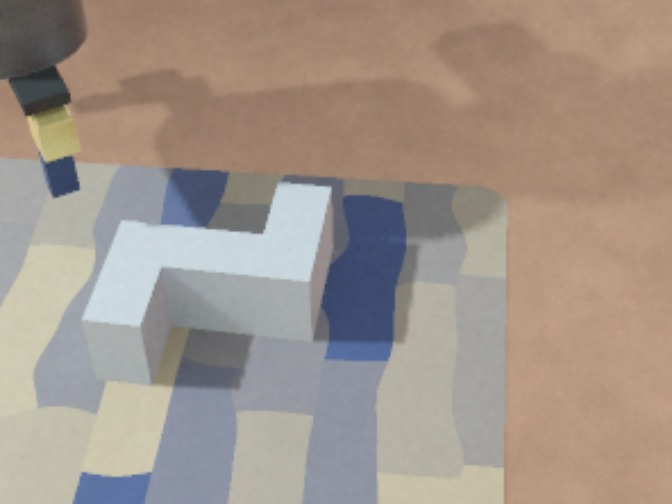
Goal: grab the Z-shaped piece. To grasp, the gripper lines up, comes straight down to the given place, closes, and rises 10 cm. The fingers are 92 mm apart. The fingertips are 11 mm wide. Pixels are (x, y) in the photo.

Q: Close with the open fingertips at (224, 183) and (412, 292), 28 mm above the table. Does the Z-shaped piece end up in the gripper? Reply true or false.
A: true
